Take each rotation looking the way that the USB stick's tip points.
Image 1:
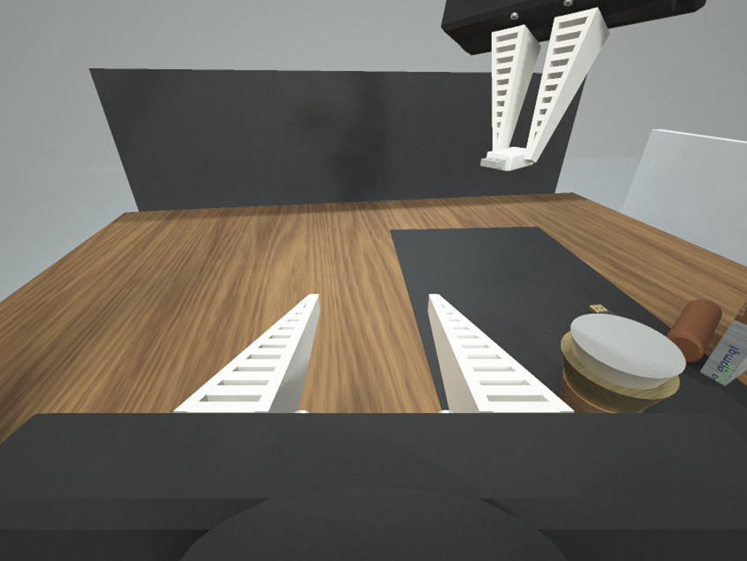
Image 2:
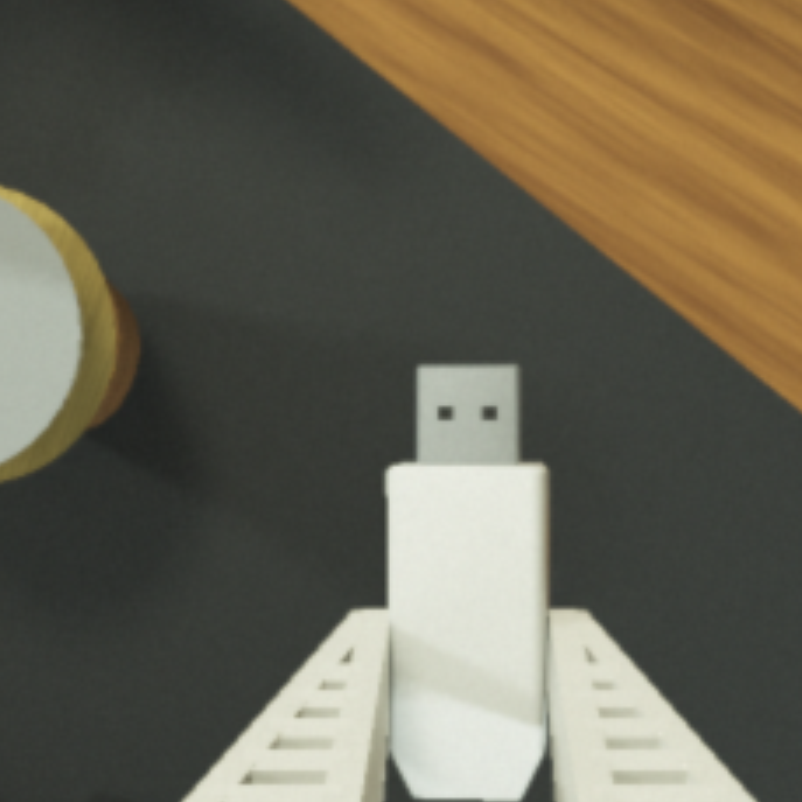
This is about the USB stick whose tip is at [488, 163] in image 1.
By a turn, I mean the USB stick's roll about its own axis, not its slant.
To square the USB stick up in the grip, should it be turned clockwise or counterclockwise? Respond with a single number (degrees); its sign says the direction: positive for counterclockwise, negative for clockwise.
-6
